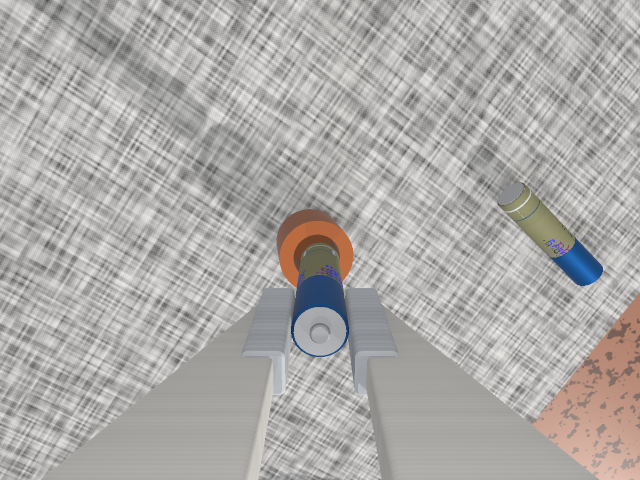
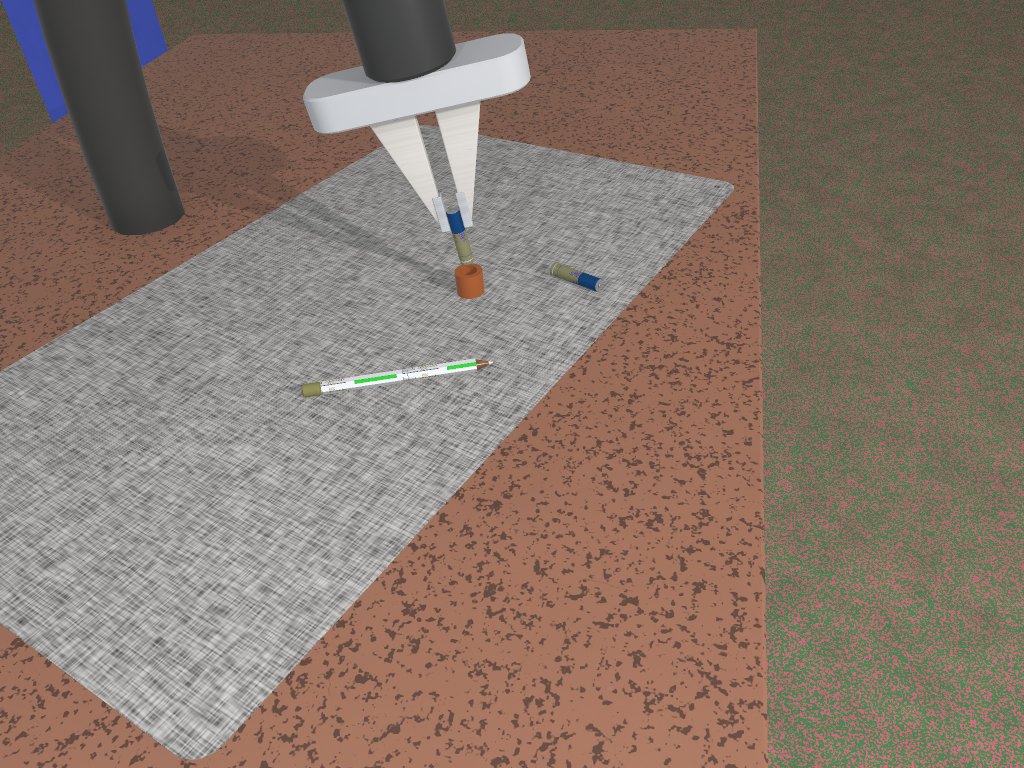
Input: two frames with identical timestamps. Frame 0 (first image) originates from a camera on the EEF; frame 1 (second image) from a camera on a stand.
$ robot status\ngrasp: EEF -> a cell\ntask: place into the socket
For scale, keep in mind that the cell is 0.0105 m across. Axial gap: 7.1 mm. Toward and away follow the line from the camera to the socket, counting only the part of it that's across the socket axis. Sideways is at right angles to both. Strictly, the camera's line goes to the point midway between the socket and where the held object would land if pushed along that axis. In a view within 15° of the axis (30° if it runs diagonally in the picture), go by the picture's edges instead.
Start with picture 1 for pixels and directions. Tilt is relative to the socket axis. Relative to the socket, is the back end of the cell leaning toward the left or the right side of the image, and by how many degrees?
Toward the left side, 7 degrees
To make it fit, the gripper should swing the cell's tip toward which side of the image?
Left
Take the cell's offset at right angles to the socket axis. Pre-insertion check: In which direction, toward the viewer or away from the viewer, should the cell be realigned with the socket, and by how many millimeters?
Away from the viewer, 1.0 mm
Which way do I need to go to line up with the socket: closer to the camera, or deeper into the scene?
Deeper into the scene.
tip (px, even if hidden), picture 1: (320, 260)
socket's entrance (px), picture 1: (316, 257)
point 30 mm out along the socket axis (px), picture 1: (334, 294)
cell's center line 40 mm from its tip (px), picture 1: (320, 322)
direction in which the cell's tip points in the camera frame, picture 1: [0.00, -0.24, 0.97]
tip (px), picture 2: (467, 261)
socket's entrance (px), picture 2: (468, 270)
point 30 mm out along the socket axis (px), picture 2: (464, 235)
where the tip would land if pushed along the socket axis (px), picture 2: (468, 269)
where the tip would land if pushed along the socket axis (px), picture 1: (316, 253)
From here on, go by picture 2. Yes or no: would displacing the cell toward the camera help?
Yes
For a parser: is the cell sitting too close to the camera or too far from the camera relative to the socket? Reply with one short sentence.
It is too far from the camera.
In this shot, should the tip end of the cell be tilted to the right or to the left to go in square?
It should be tilted to the left.
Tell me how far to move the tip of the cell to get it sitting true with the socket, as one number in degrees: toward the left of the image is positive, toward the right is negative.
8°
